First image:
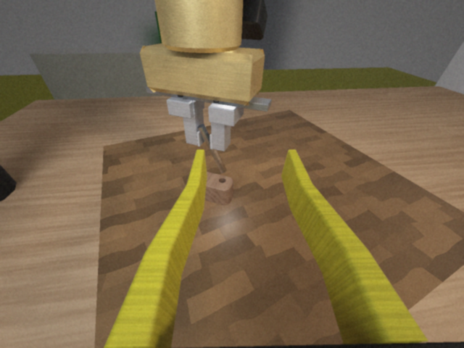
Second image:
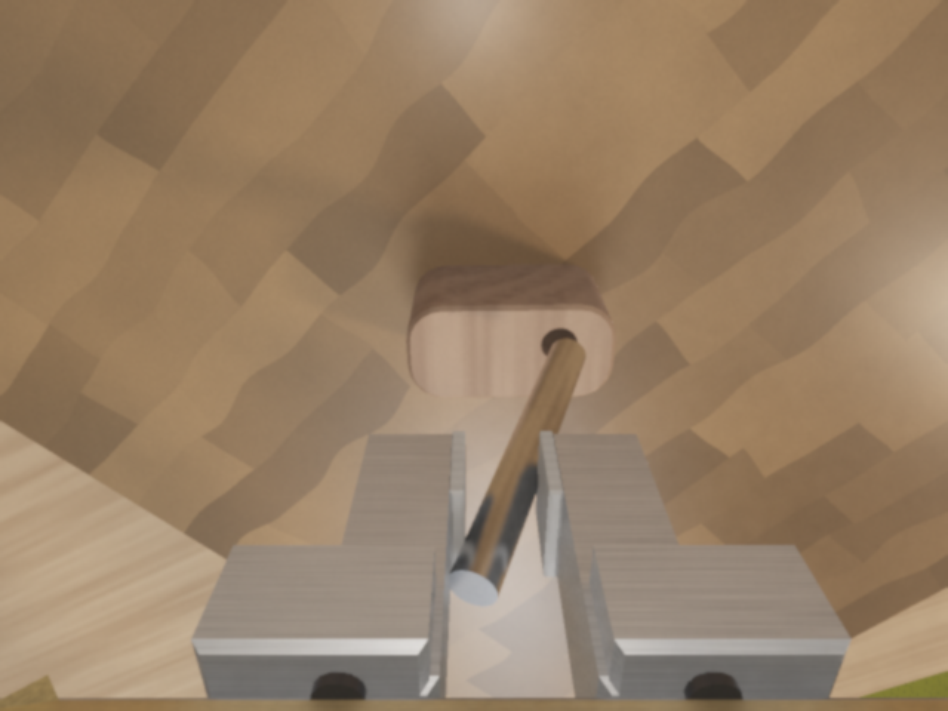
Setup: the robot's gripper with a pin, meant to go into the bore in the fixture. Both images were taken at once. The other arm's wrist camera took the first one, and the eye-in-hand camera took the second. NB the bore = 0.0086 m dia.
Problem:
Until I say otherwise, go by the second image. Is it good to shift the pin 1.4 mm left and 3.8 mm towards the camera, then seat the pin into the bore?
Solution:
No. That move goes the wrong way. Tilt the pin's tail end 20.8° right, pivoting on its tip. Move the pin 1.4 mm left and 3.8 mm away from the camera. Then slide it straight in.
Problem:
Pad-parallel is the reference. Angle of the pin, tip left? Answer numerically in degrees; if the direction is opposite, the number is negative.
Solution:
-19.5
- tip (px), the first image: (223, 170)
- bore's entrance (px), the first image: (222, 180)
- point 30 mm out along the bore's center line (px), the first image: (221, 160)
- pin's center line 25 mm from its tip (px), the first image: (215, 154)
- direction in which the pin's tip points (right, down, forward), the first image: [0.34, 0.72, 0.61]
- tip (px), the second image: (568, 353)
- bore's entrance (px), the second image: (559, 344)
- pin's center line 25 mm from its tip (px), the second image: (538, 427)
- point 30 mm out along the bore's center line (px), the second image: (576, 416)
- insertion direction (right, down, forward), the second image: [0.00, -0.48, 0.88]
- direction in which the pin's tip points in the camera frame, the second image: [0.33, -0.55, 0.76]
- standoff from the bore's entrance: 12.0 mm
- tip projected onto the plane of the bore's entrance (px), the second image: (561, 329)
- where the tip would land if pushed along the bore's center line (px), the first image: (223, 178)
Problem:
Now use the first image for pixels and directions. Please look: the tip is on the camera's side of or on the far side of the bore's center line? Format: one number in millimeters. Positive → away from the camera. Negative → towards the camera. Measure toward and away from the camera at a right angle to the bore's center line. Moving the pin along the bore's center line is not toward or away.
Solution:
3.6
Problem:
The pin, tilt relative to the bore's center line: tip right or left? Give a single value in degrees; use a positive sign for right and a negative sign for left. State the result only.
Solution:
20.8
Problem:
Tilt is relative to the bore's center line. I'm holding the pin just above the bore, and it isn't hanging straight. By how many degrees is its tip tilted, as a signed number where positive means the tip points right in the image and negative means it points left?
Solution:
20.8°
